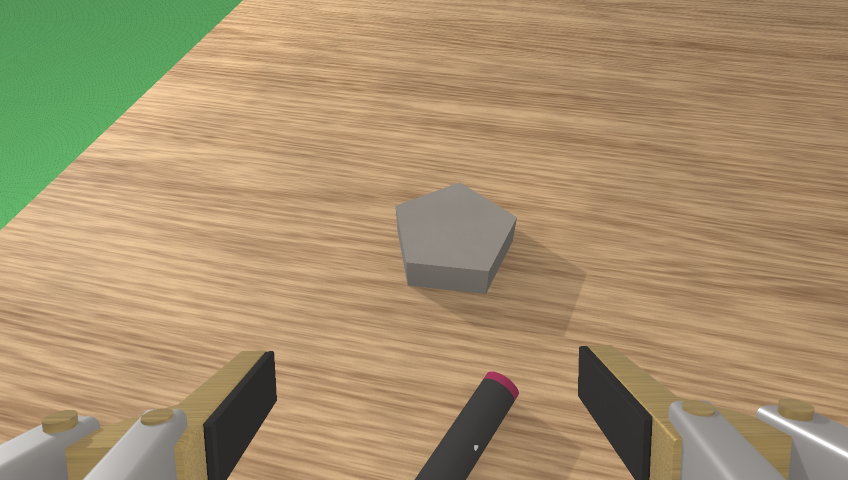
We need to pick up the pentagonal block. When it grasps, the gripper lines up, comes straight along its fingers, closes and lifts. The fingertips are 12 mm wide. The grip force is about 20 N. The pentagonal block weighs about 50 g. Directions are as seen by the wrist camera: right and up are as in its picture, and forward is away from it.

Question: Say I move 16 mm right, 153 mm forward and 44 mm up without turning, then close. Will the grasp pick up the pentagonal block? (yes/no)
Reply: no

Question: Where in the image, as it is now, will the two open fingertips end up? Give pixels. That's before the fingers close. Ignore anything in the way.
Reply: (390, 215) and (520, 213)

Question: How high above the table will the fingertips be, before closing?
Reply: 24 mm

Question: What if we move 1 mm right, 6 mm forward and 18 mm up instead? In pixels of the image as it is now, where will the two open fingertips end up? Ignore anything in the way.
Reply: (287, 292) and (574, 287)

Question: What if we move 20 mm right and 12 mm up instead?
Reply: (365, 324) and (666, 319)

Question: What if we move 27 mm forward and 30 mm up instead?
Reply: (304, 242) and (548, 238)
